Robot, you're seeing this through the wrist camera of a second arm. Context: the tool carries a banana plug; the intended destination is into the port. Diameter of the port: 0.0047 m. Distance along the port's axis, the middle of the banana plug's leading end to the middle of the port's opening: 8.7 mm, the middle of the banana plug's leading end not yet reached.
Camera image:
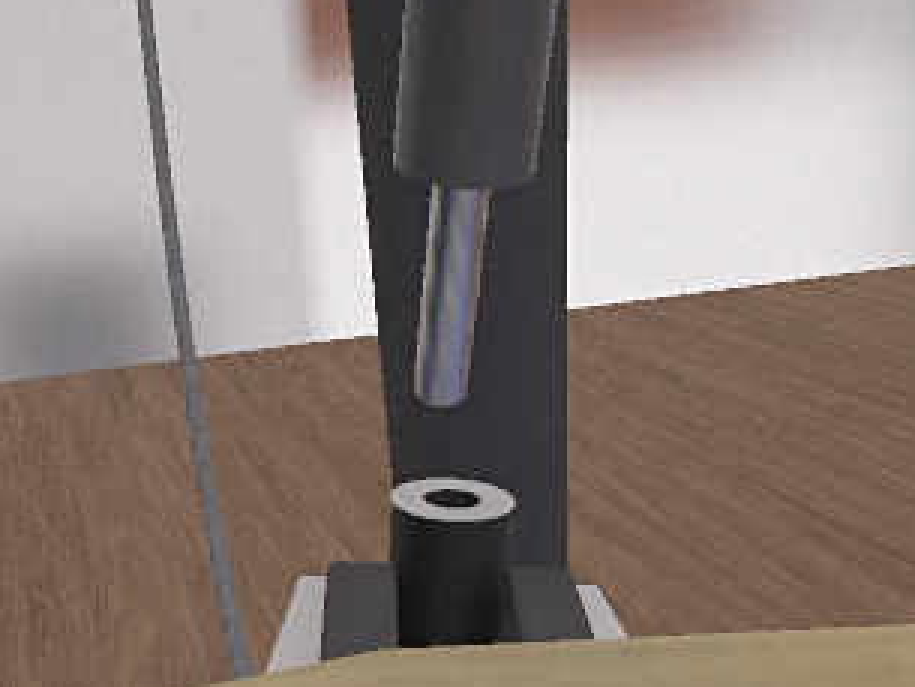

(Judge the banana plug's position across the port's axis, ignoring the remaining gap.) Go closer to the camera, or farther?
Farther.
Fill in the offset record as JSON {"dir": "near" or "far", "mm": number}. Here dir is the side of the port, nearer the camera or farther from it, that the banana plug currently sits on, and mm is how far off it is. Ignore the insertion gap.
{"dir": "near", "mm": 2}
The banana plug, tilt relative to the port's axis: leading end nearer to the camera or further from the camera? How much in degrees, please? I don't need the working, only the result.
13° further
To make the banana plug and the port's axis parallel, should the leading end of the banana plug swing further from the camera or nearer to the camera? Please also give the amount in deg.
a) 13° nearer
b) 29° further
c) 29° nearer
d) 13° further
a
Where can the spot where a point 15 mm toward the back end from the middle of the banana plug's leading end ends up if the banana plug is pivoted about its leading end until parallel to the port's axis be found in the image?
[450, 196]
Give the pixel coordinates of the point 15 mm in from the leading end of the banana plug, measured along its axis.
[459, 207]
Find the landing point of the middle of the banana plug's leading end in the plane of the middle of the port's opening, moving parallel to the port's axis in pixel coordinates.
[433, 506]
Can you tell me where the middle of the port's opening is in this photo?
[452, 499]
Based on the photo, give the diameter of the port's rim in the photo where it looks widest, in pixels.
59
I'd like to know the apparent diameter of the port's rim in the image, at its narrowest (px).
19
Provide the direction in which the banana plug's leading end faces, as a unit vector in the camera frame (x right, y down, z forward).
[-0.07, 0.83, 0.56]
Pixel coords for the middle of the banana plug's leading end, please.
[439, 398]
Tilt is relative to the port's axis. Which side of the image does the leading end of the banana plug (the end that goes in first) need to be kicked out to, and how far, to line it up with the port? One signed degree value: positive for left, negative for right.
-3°
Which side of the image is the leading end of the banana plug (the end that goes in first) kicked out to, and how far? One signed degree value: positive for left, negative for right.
3°
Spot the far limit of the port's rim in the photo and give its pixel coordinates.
[452, 489]
